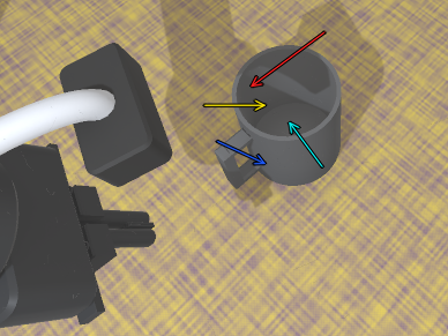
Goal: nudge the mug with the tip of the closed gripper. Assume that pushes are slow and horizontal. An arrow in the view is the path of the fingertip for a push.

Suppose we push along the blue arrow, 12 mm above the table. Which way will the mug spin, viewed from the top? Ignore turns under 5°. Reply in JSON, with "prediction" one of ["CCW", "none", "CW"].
{"prediction": "CCW"}

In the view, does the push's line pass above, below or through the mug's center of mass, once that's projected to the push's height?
Below it

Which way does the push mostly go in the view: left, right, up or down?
right
